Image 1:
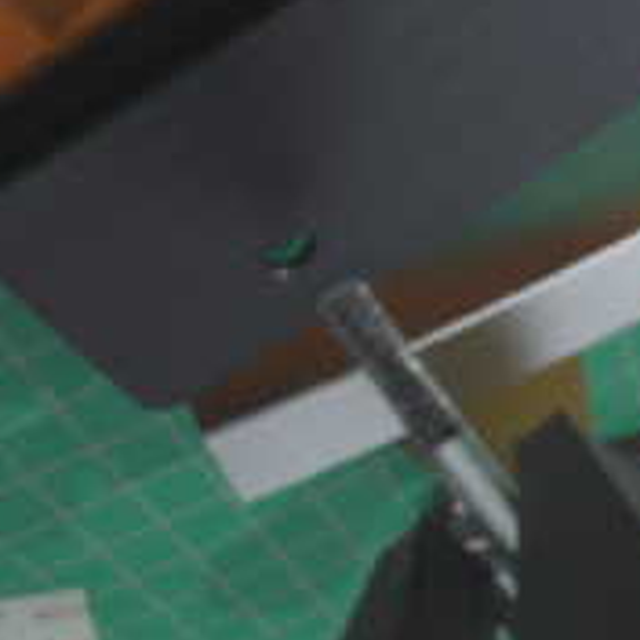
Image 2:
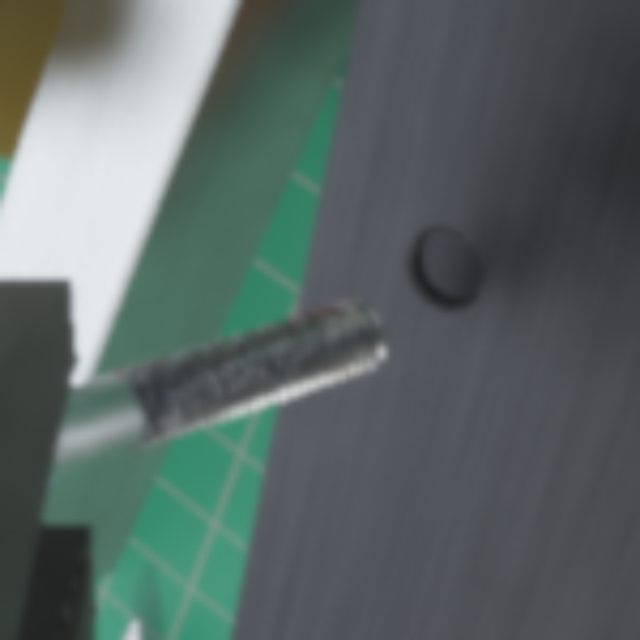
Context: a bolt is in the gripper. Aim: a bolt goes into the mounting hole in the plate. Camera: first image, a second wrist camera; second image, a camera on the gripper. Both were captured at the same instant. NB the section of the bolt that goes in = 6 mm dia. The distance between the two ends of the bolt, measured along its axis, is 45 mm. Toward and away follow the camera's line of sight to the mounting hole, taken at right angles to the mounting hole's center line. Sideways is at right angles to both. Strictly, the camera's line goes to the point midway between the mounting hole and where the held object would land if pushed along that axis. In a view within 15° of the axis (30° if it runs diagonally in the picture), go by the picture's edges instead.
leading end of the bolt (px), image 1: [341, 295]
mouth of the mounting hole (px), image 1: [286, 252]
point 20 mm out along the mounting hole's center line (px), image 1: [343, 366]
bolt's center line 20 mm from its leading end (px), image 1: [436, 428]
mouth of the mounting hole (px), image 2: [444, 269]
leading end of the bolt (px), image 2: [363, 332]
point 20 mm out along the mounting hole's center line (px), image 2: [311, 349]
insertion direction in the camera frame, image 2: [0.55, -0.27, 0.79]
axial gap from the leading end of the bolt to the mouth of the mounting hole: 0.0097 m
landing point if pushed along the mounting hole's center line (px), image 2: [423, 295]
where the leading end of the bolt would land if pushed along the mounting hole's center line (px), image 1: [313, 243]

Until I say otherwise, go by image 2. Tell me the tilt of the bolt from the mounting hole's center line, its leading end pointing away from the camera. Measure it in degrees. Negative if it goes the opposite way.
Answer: -14

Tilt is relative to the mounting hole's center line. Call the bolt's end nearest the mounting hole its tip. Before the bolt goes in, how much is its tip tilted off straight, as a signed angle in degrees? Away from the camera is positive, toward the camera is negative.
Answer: -14°

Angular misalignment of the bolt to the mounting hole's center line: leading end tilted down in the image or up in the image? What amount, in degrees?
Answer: down, 11°

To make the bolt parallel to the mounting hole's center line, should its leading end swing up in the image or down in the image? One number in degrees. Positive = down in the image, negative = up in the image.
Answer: -11

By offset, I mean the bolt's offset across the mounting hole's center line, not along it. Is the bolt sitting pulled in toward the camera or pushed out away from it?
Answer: Pushed out away from the camera, 3.3 mm.

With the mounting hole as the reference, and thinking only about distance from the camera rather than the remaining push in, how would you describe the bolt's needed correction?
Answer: Closer to the camera

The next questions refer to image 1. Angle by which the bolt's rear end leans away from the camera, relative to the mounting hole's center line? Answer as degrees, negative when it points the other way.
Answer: 16

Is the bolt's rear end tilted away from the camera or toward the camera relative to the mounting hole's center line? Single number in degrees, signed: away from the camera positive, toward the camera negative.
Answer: 16
